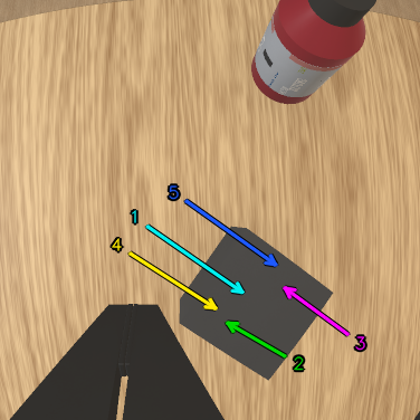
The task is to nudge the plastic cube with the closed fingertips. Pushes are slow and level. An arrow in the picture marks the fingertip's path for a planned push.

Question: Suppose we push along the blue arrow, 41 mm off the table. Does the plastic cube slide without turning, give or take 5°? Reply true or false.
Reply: false
